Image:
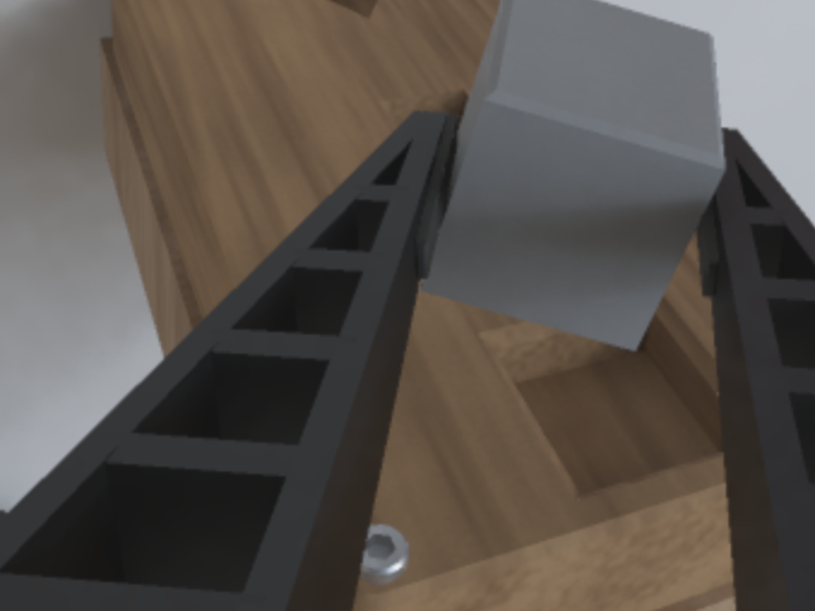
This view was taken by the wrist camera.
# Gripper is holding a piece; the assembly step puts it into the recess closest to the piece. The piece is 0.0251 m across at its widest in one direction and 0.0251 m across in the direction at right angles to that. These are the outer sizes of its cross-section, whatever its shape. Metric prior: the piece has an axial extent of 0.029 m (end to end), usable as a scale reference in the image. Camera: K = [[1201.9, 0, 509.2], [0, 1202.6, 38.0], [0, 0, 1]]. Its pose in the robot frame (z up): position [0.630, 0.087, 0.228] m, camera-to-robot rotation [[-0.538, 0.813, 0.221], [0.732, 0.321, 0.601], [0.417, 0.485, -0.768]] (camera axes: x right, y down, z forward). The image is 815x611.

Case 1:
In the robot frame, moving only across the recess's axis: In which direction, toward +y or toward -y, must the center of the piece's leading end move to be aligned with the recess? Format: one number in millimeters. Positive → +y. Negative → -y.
15.2

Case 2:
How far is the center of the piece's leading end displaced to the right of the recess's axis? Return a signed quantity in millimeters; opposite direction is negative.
-14.3

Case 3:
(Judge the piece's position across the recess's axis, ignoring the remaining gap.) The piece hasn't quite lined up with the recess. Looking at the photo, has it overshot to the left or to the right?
It has overshot to the left.

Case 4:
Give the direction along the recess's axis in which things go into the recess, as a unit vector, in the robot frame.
[0.88, 0.48, 0.00]

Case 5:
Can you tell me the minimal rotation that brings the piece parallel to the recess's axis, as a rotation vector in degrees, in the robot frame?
[4, -7, 6]

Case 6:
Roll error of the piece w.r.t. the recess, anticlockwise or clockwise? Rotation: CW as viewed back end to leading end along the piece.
clockwise

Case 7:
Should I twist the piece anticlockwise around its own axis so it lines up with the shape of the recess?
yes

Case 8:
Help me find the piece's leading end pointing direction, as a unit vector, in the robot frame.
[0.92, 0.38, -0.13]

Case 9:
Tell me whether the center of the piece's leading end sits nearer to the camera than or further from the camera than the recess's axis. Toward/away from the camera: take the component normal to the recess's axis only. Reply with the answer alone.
nearer

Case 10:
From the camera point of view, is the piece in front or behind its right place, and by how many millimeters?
In front, 9.8 mm

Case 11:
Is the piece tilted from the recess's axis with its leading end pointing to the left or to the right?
left

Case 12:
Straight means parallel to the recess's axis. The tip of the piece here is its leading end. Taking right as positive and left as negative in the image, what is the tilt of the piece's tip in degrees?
-10°

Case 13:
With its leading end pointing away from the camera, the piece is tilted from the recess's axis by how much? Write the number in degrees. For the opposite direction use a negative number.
3
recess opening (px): (622, 384)
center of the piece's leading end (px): (534, 250)
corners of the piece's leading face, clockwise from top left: (454, 164), (628, 214), (625, 348), (426, 292)
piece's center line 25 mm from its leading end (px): (599, 88)
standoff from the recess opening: 27.2 mm
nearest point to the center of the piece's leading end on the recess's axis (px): (658, 227)
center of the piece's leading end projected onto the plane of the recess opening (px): (507, 413)
